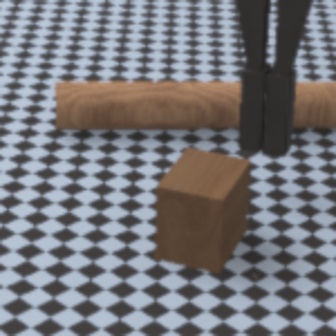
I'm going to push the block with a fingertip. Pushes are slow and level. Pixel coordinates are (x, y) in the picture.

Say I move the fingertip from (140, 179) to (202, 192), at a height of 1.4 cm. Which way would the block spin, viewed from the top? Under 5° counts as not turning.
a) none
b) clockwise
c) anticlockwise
b
